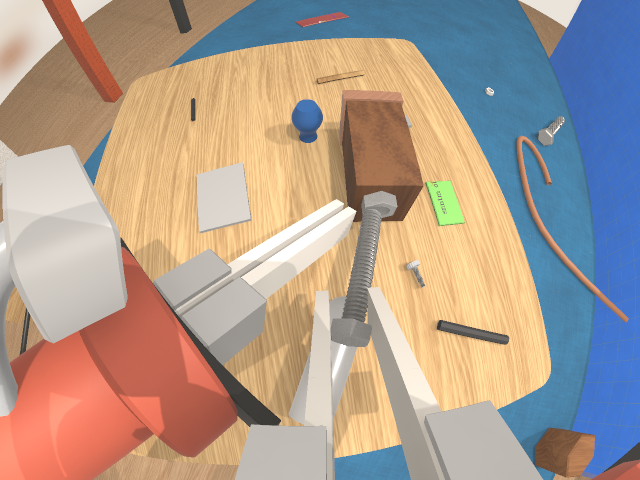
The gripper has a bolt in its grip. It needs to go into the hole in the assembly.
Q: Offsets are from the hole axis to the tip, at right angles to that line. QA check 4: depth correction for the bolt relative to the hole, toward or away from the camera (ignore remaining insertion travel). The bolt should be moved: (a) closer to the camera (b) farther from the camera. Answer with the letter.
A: b
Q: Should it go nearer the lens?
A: No
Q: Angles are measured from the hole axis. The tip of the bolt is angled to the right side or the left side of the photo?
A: It is angled to the right side.
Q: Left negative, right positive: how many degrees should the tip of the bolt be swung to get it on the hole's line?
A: -12°
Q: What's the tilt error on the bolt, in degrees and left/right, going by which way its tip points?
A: 12° right
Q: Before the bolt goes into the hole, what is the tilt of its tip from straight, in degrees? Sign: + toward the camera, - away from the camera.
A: -16°
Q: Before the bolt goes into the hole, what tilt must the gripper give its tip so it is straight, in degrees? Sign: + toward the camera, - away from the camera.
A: +16°
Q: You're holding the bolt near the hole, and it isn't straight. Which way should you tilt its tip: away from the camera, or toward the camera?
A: toward
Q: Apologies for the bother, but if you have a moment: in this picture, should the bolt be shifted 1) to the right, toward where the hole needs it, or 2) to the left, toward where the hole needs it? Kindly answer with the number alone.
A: 1
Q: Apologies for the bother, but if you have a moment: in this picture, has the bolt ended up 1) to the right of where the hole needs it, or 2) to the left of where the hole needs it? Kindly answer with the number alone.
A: 2
